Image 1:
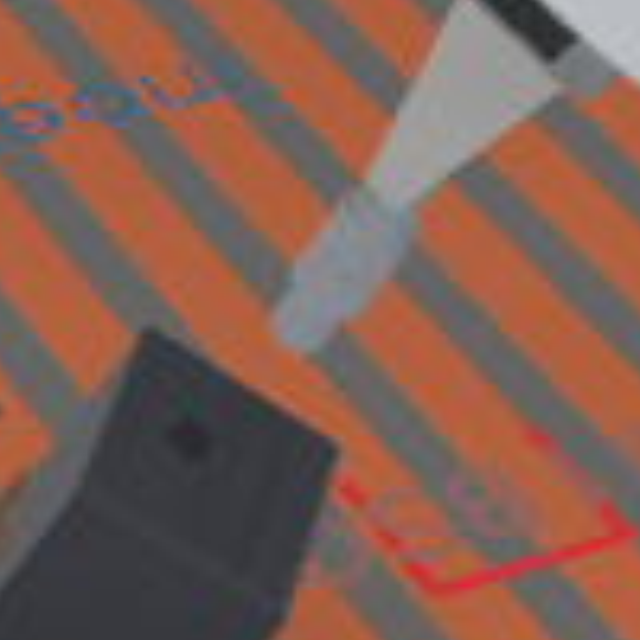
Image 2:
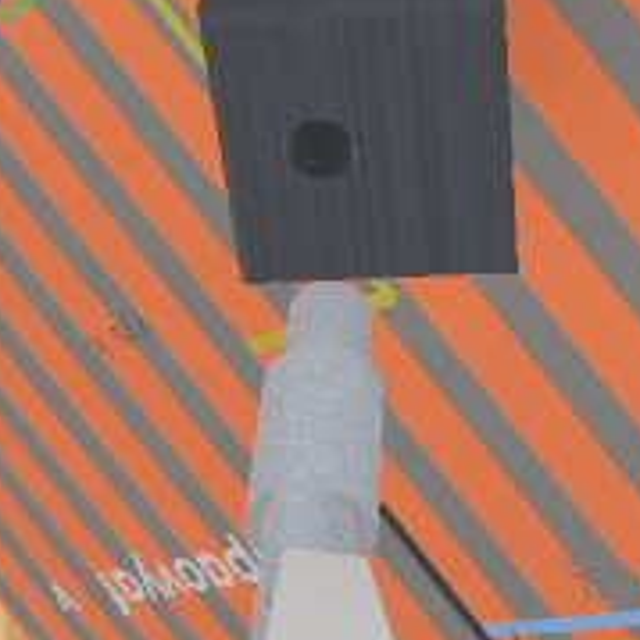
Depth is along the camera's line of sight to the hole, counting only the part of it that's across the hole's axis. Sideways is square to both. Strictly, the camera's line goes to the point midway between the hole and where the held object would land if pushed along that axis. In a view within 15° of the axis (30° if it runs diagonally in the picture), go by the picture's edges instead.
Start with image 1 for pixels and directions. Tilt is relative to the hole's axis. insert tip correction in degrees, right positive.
-2
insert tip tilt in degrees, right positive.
2
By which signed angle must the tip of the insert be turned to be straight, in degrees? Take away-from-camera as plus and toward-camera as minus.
-2°
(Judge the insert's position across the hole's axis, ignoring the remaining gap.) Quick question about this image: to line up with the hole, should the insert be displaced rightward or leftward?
It should be displaced leftward.
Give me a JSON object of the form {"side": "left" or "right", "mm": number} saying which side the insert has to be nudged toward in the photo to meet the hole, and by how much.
{"side": "left", "mm": 1.9}
